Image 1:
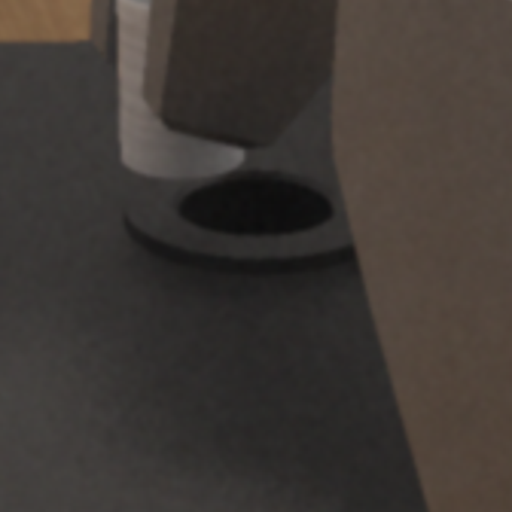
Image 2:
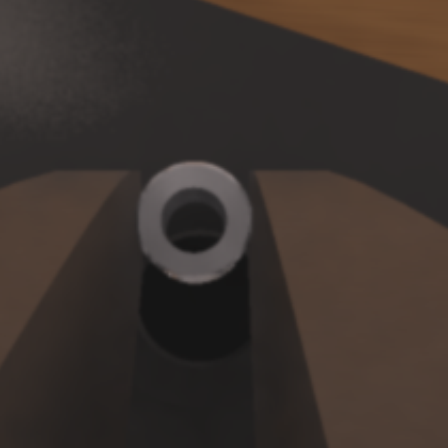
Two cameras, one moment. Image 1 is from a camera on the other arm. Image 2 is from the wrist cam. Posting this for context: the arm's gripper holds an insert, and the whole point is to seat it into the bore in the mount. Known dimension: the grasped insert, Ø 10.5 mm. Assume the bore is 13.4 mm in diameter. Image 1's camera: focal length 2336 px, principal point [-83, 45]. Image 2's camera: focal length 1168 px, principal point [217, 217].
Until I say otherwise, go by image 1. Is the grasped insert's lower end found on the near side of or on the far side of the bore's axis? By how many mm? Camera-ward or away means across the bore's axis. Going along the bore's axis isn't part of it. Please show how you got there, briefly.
Leading end at [182, 154], bore at [255, 202]
Gap along the axis ≈ 5.6 mm
Pushed straight in, it lands at [183, 214]
Its miss has a component of 12.4 px to the near side
Scale that way ≈ 4.66 px/mm
Offset = 12.4 / 4.66 = 2.7 mm
Answer: near side, 2.7 mm
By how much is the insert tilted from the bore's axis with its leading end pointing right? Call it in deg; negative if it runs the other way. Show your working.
Leading end at [182, 154]
10 mm back along its center line: [181, 45]
If it were straight, that would be at [181, 45]
The difference has a component of 0.5 px left
At about 11.92 px/mm, that's 0.5 / 11.92 = 0.0 mm
Its back end leans asin(0.0 / 10) = 0° that way
Answer: 0
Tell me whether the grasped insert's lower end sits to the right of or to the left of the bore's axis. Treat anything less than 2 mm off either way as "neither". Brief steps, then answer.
Leading end at [182, 154], bore at [255, 202]
Gap along the axis ≈ 5.6 mm
Pushed straight in, it lands at [183, 214]
Its miss has a component of 72.5 px left
Scale that way ≈ 11.59 px/mm
Offset = 72.5 / 11.59 = 6.3 mm
Answer: left
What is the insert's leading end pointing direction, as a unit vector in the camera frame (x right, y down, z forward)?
[0.05, 0.94, 0.33]
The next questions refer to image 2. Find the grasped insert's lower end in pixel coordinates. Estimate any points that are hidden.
[195, 231]
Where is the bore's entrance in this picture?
[200, 298]
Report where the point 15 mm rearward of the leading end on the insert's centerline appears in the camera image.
[193, 220]
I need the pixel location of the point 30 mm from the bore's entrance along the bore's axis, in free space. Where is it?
[196, 297]
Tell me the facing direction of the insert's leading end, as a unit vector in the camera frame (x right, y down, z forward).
[-0.01, 0.07, 1.00]
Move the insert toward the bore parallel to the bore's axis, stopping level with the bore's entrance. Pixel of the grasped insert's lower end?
[196, 234]
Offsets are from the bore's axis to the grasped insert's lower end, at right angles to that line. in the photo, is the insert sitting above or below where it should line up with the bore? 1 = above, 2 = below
1
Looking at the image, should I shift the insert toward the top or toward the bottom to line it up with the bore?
Shift it toward the bottom of the image.
